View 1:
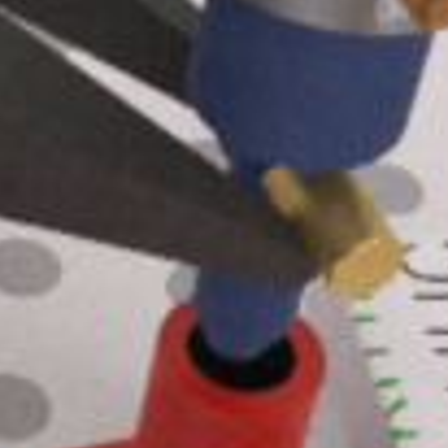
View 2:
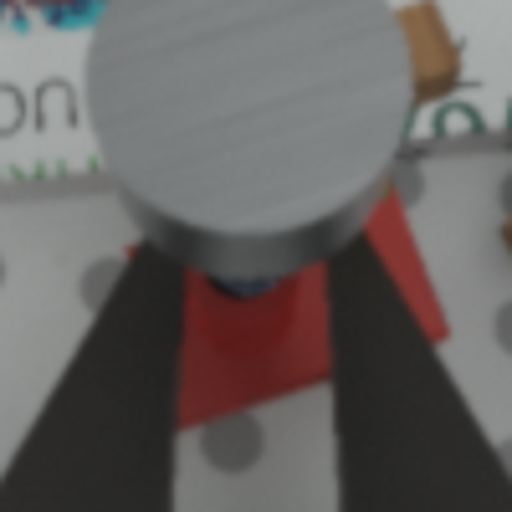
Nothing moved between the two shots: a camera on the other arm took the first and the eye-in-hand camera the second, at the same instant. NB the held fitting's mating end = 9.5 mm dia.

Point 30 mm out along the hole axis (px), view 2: (238, 191)
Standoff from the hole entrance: 2.7 mm
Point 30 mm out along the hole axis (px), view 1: (307, 101)
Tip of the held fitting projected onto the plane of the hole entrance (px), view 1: (229, 360)
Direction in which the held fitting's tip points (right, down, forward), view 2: [0.00, 0.29, 0.96]
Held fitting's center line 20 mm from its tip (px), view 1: (277, 176)
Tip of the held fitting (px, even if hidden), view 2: (251, 265)
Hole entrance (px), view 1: (241, 351)
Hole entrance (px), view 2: (241, 261)
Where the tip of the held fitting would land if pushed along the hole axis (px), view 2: (251, 270)
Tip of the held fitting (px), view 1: (235, 340)
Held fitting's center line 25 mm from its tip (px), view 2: (250, 208)
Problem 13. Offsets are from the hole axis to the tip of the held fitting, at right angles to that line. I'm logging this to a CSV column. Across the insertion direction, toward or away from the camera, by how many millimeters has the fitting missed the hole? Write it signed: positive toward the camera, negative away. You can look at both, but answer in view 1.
1.5
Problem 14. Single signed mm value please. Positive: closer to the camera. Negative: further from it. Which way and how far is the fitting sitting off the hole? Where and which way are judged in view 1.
1.5
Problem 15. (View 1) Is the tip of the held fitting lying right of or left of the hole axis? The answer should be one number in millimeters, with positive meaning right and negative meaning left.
-0.8
